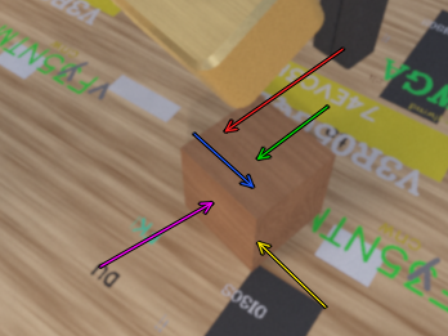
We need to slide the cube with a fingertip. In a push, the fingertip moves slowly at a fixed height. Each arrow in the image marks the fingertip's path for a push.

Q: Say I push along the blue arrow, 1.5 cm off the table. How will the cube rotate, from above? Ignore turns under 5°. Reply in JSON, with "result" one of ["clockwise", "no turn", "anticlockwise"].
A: {"result": "no turn"}
